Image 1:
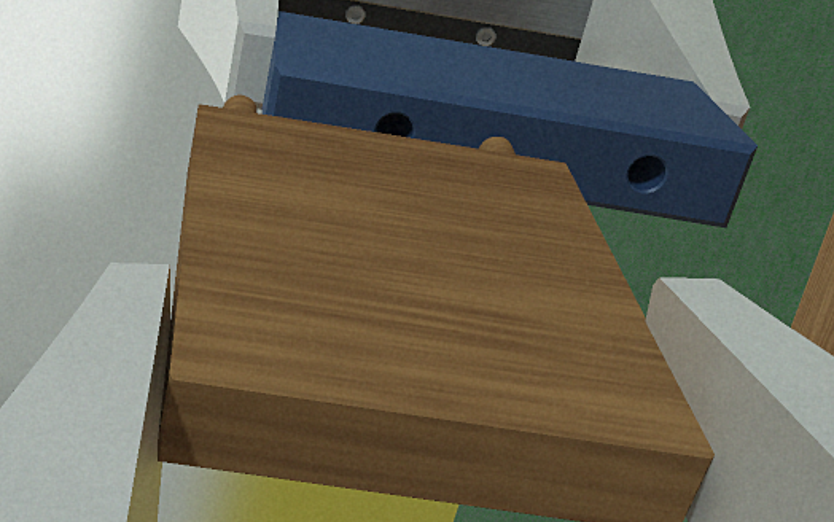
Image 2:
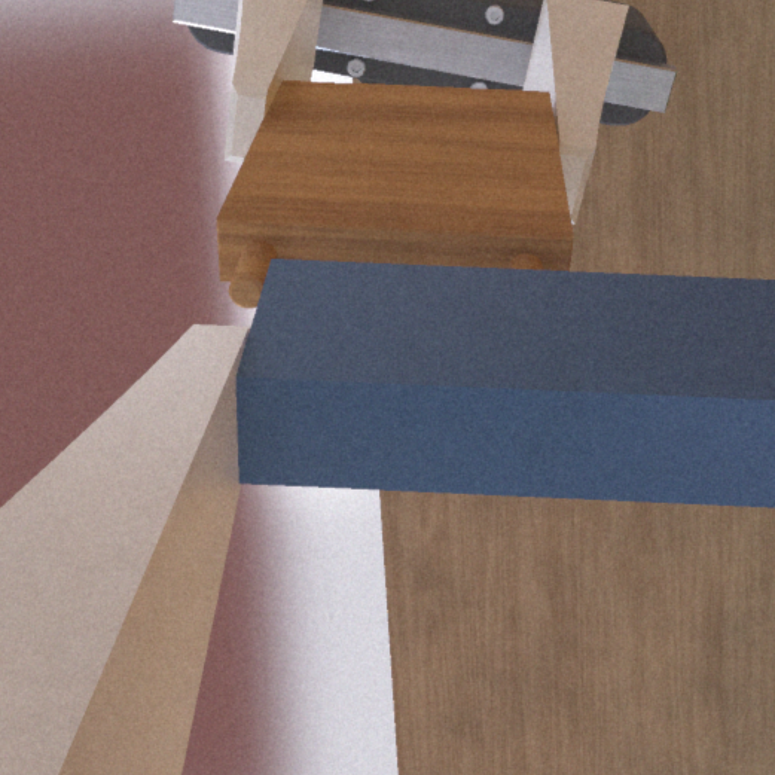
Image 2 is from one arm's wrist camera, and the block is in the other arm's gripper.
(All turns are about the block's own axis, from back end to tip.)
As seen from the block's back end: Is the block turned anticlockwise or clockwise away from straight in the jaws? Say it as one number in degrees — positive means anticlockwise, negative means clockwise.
-8
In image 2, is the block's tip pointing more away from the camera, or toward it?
toward
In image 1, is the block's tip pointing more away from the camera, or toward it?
away
